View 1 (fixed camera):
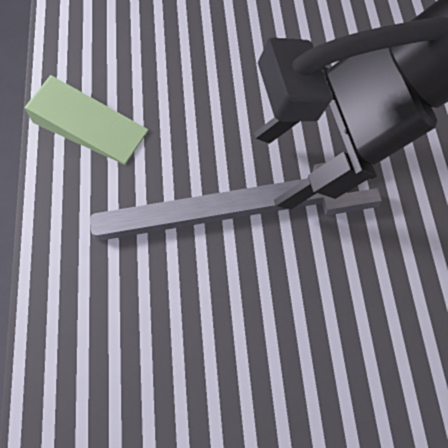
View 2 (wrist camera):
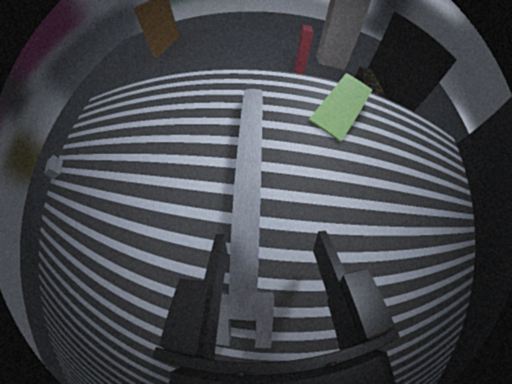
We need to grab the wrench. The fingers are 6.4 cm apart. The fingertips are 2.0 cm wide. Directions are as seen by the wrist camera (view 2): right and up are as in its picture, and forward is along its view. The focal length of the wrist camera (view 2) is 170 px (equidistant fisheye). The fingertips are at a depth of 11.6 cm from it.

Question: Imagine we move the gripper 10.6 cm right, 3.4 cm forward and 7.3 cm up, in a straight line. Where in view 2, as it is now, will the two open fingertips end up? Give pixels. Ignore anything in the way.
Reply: (342, 154) and (387, 158)

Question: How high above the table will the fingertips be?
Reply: 0.9 cm

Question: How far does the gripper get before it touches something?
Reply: About 1.8 cm

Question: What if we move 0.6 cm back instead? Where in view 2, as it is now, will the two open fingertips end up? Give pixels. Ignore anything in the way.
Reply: (224, 246) and (317, 242)

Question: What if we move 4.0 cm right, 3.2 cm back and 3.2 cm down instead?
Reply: (288, 306) and (376, 288)

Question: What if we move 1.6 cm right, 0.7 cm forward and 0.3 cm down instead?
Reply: (249, 244) and (330, 239)
